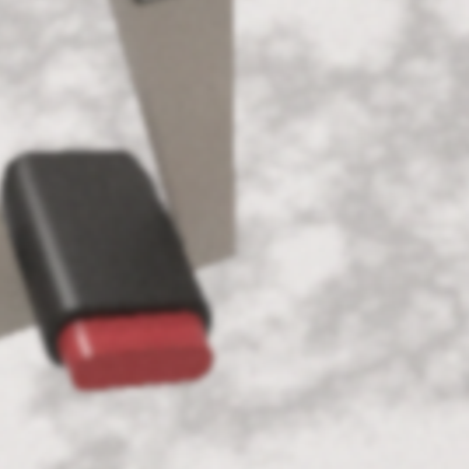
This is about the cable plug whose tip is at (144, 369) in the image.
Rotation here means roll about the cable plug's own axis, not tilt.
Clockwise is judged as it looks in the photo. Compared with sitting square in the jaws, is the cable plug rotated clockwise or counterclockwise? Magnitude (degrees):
20 degrees clockwise

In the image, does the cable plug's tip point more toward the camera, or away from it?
Toward

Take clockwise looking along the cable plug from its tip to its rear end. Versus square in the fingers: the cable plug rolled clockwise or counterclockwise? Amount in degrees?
20 degrees clockwise

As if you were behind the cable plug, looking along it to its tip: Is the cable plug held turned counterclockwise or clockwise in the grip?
Counterclockwise

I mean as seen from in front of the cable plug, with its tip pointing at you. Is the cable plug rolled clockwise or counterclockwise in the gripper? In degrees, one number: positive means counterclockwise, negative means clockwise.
-20
